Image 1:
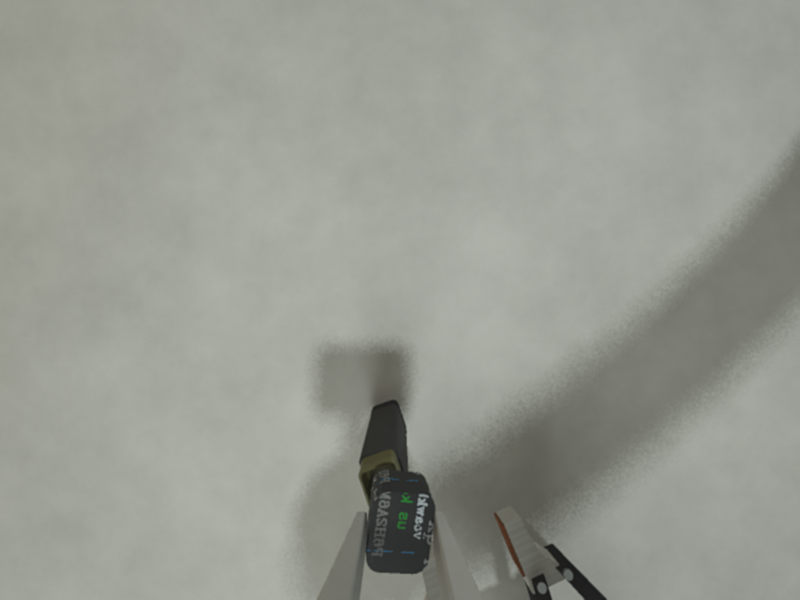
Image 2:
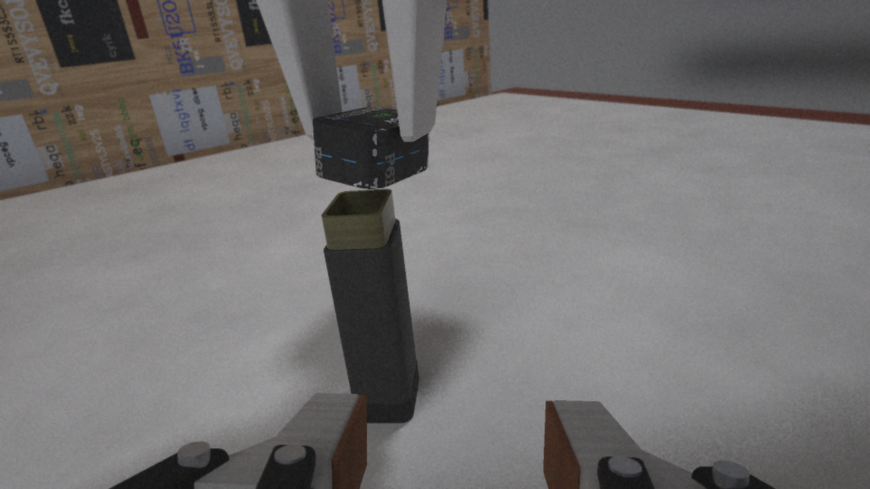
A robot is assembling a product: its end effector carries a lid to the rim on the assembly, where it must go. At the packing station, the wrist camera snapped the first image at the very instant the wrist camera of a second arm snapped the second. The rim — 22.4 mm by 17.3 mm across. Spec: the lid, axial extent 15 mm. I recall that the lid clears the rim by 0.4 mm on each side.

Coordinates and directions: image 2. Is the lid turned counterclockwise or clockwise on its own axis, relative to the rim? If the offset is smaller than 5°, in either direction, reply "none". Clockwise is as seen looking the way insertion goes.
clockwise

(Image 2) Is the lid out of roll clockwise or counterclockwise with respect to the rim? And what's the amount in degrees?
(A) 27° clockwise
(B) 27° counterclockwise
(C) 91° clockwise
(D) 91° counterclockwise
A

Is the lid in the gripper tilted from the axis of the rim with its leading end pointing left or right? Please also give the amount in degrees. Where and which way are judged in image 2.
7° left

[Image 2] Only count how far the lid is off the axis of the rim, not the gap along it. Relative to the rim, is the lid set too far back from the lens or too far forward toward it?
Too far forward toward the lens, 3.5 mm.

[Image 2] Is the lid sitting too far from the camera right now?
No

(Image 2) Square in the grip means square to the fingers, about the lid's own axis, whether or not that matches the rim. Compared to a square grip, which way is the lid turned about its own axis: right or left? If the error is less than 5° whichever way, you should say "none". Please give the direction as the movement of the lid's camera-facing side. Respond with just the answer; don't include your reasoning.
left
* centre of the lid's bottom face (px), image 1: (397, 504)
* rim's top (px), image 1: (382, 489)
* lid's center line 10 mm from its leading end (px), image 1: (399, 523)
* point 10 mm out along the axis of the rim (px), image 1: (381, 505)
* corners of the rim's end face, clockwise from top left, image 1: (356, 471), (392, 459), (408, 506), (372, 518)
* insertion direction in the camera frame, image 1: [0.00, 0.00, 1.00]
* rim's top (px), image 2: (358, 202)
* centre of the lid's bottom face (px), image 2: (373, 170)
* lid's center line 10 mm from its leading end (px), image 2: (373, 135)
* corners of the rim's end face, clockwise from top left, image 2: (339, 191), (393, 188), (380, 215), (318, 218)
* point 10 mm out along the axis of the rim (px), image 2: (353, 169)
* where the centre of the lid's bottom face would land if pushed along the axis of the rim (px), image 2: (378, 203)
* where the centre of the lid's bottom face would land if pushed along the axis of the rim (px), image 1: (397, 488)
